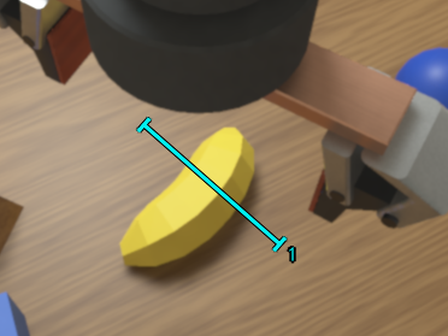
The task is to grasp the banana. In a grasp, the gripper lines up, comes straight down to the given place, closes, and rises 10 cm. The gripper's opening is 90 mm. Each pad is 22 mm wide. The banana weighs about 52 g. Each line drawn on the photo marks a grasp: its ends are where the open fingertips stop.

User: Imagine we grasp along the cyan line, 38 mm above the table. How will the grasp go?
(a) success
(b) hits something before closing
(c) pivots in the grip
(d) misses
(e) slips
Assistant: d
